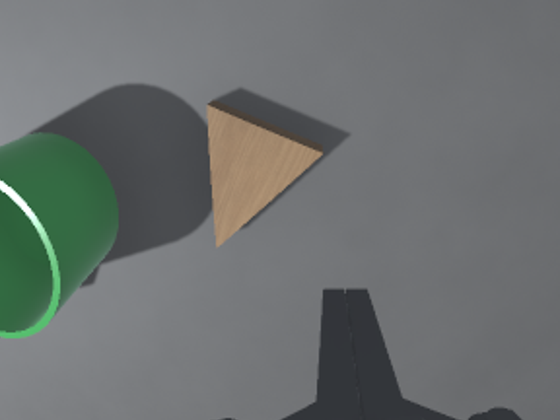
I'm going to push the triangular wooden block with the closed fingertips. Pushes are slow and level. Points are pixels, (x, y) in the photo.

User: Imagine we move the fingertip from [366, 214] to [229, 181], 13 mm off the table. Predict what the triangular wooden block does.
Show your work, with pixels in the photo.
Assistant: In the photo, it goes mostly left.
The center of mass is at [249, 166].
The push's line passes below the center of mass.
Pushing left, below the center of mass, turns it clockwise.
Answer: It slides, and turns clockwise by about 25° (seen from above).
